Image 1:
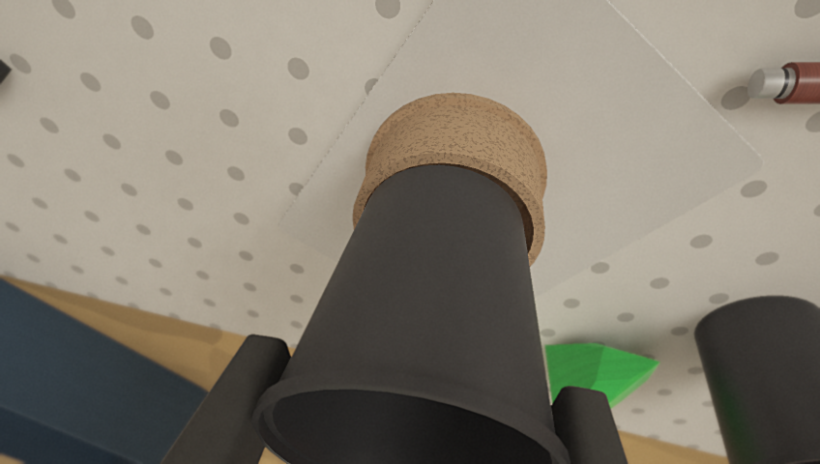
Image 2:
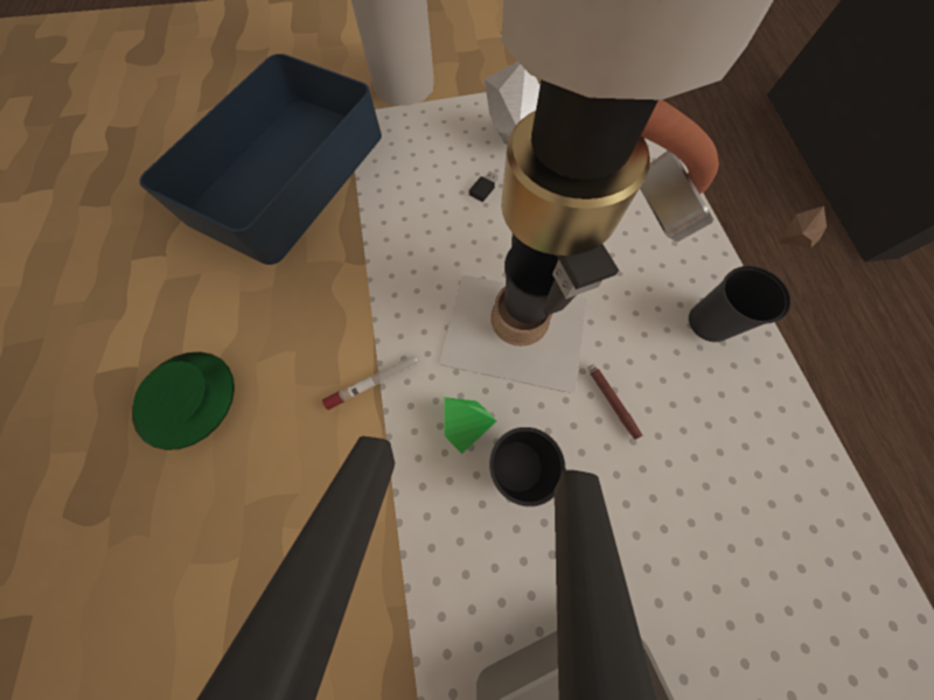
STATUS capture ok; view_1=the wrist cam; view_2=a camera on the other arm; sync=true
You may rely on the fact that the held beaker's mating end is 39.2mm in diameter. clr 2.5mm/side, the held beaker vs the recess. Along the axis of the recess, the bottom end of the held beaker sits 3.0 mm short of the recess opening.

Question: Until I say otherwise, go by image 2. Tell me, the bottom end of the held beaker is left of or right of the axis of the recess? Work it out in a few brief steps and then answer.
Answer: Leading end at (528, 302), recess at (523, 306)
Gap along the axis ≈ 3.0 mm
Pushed straight in, it lands at (527, 303)
Its miss has a component of 2.9 px right
Scale that way ≈ 1.19 px/mm
Offset = 2.9 / 1.19 = 2.4 mm
Answer: right
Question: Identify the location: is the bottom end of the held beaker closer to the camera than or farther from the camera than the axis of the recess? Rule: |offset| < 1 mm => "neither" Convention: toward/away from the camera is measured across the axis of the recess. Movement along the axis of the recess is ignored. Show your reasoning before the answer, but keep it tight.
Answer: Image 2: leading end at (528, 302), recess at (523, 306)
Image 1: leading end at (441, 231), recess at (445, 234)
Let g be the gap along the axis, d the offset away from image 2's camera, and s the offset to the right in image 2
s ≈ 2.4 mm
In image 2 it looks 4.2 mm out along the axis: 0.47 g + 0.88 d - 0.01 s = 4.2
In image 1 it looks -0.7 mm out along the axis: 0.69 g - 0.45 d - 0.56 s = -0.7
Solving: g = 3.0 mm, d = 3.2 mm
Answer: farther
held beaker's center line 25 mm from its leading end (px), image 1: (428, 313)
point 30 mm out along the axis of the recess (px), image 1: (430, 332)
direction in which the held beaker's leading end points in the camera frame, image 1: [0.16, -0.68, 0.71]
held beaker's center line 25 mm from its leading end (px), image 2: (533, 287)
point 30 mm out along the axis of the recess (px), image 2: (529, 288)
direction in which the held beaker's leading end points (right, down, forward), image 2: [0.02, 0.33, 0.94]
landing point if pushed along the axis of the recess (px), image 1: (443, 223)
